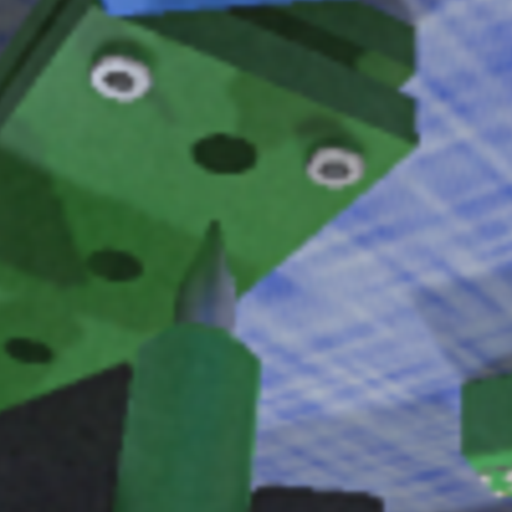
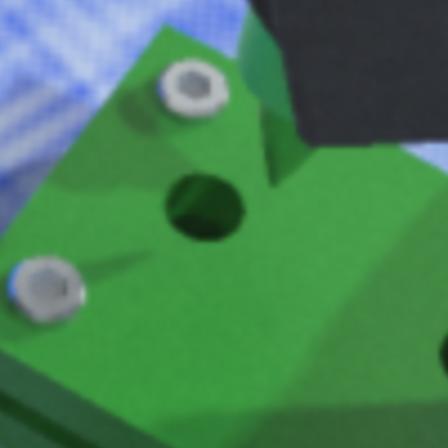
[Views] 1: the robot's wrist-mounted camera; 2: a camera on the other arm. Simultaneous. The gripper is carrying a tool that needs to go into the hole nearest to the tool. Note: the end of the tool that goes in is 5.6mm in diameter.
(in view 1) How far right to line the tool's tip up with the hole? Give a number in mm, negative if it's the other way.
0.2
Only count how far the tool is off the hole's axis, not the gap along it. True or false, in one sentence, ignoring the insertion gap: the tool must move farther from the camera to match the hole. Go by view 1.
False, it must not move farther from the camera.
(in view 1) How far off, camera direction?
4.6 mm too far from the camera.
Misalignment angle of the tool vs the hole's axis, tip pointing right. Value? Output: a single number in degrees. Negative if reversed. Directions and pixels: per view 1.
0
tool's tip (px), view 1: [215, 222]
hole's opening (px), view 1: [224, 154]
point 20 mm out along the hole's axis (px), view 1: [204, 342]
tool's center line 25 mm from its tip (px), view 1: [186, 467]
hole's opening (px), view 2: [204, 207]
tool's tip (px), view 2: [273, 183]
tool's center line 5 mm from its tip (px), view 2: [287, 144]
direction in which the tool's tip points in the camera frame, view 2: [-0.10, 0.52, 0.85]
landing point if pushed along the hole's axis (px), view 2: [263, 216]
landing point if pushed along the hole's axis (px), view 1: [219, 183]
